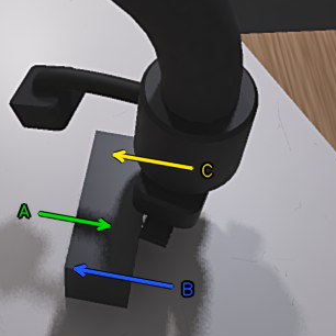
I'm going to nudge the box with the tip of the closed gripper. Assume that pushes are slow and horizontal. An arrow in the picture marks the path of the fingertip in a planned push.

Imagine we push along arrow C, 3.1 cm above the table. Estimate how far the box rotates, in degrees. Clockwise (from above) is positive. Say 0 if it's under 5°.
-35
